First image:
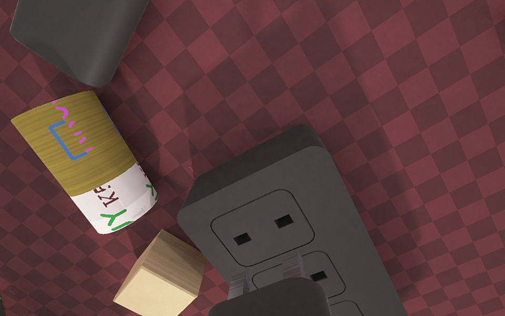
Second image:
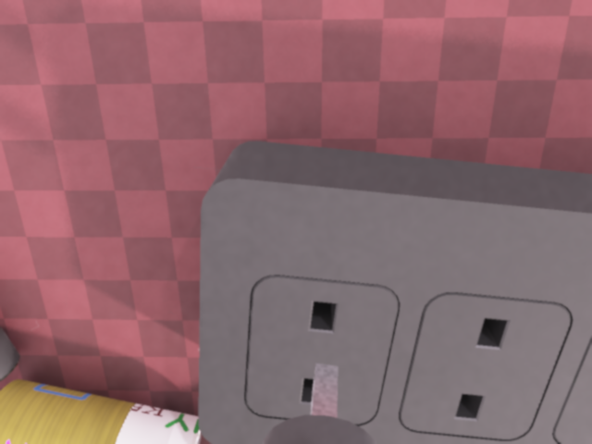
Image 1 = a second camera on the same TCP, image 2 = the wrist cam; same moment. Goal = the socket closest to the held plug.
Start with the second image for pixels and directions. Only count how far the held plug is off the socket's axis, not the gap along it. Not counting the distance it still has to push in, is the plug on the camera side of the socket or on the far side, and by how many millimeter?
On the camera side, 1.4 mm.
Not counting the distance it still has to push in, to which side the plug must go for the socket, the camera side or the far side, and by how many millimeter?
To the far side, 1.4 mm.
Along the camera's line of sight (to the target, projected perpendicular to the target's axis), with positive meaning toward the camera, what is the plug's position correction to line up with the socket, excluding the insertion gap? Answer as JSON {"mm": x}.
{"mm": -1.4}
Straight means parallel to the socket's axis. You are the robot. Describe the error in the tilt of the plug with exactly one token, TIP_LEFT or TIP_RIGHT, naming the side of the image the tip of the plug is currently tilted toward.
TIP_RIGHT
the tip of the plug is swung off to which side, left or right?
right
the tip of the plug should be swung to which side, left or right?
left
